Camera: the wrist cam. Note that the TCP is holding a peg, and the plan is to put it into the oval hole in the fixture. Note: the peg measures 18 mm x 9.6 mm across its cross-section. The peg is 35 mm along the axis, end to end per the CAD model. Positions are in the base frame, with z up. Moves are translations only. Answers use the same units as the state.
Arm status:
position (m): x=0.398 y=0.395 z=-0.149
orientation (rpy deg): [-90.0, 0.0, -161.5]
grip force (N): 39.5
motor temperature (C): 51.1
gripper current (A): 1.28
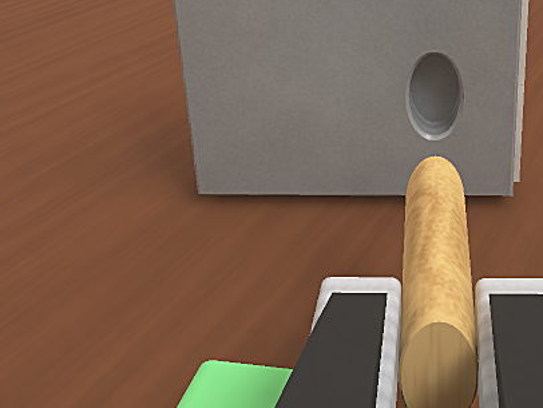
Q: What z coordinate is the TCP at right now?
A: -0.149
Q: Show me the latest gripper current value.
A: 1.28 A
